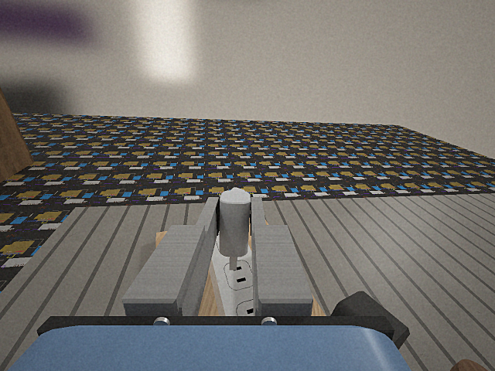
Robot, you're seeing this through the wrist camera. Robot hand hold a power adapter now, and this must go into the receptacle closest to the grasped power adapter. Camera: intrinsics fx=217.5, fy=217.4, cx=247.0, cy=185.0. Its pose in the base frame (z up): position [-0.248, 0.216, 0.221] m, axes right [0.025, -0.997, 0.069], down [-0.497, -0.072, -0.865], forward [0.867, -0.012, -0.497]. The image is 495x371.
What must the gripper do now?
Tilt the power adapter's top 12° to the near side, pivoting on its lower end. Roll it 19° counterclockwise, as seen from its top. Move the power adapter 6 mm right and 1 mm to the far side. Then slide it straight in.
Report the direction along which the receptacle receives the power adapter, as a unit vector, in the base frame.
[0.00, 0.00, -1.00]
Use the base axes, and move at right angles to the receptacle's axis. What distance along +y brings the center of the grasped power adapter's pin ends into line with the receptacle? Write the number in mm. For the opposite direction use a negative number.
-6
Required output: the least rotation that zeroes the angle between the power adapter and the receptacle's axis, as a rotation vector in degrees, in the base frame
[2, -12, 0]
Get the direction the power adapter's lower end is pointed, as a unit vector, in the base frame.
[-0.21, -0.03, -0.98]
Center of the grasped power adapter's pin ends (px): (233, 265)
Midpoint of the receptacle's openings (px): (239, 274)
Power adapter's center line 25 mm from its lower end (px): (234, 240)
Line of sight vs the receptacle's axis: 38°
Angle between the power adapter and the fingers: 91°
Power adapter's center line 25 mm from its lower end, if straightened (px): (234, 244)
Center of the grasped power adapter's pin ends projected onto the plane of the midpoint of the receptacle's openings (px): (232, 274)
